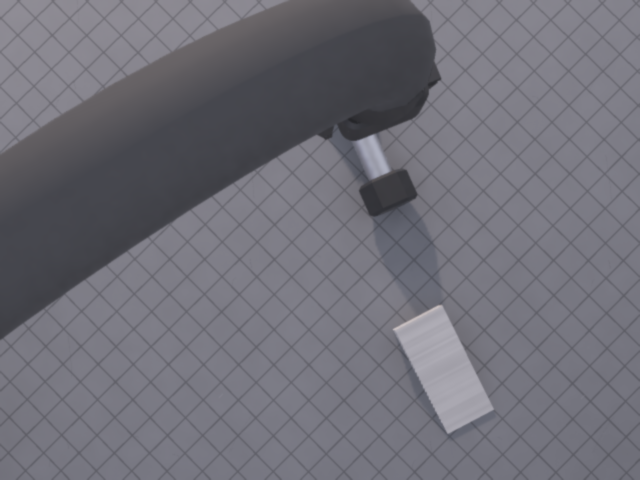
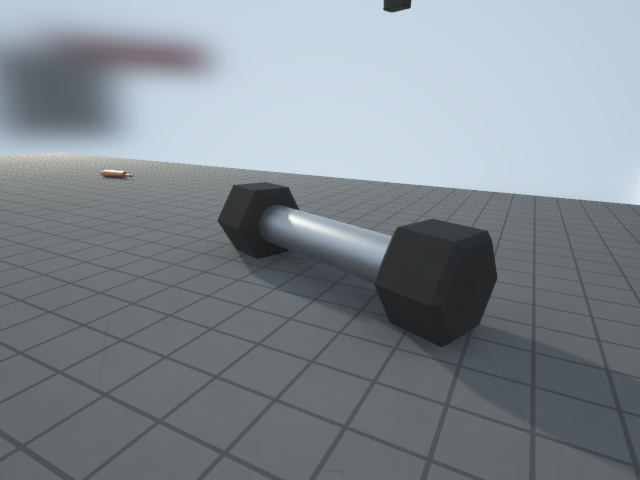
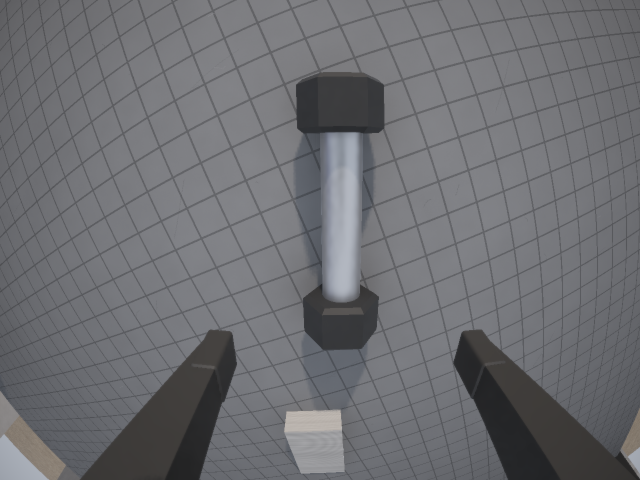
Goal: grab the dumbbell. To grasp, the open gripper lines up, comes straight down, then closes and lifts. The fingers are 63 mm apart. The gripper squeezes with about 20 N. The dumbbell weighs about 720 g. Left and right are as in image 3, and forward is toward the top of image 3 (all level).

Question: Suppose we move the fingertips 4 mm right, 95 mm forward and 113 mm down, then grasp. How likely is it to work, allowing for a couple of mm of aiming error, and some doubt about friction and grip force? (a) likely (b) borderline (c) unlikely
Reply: c
